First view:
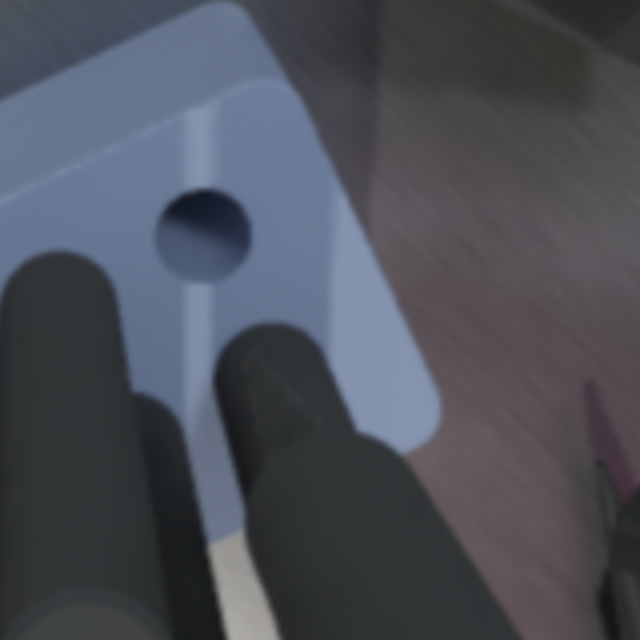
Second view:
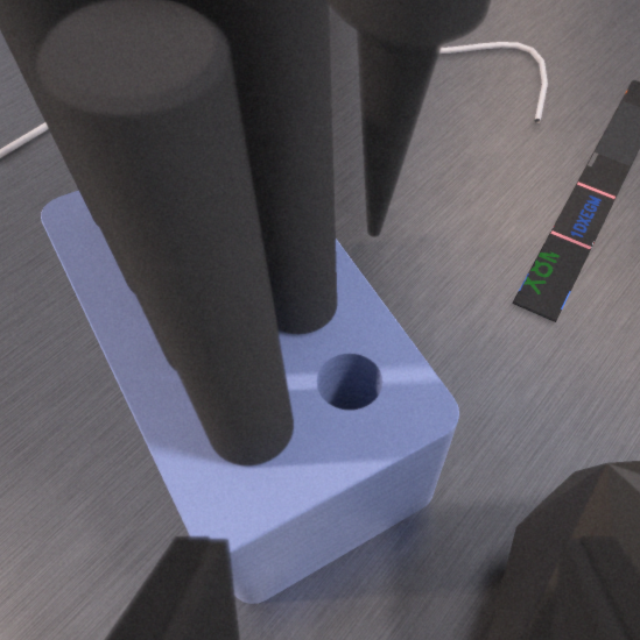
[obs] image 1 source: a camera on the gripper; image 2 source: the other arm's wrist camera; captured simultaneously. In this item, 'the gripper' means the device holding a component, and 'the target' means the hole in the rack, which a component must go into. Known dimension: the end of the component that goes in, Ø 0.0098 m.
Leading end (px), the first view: (250, 356)
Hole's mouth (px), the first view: (203, 236)
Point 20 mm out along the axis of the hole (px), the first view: (222, 298)
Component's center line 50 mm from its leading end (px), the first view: (383, 615)
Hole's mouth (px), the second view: (349, 381)
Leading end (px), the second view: (373, 231)
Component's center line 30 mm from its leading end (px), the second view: (399, 42)
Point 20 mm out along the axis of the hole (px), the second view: (349, 325)
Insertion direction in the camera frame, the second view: [-0.06, 0.49, 0.87]
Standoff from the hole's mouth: 43.3 mm
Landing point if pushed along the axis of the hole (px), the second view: (367, 379)
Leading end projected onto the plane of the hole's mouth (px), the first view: (202, 211)
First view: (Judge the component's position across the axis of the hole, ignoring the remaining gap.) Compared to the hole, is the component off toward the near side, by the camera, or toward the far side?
Toward the near side, 3.5 mm.
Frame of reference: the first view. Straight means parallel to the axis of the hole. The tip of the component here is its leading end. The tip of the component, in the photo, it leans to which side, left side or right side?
left
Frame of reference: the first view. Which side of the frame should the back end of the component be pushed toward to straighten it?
Left
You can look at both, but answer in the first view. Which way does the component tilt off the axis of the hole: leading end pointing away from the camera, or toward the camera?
Away
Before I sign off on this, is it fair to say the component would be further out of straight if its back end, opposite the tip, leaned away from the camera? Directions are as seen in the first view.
No
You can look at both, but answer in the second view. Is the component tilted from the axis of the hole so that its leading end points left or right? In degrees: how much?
Left, 3°
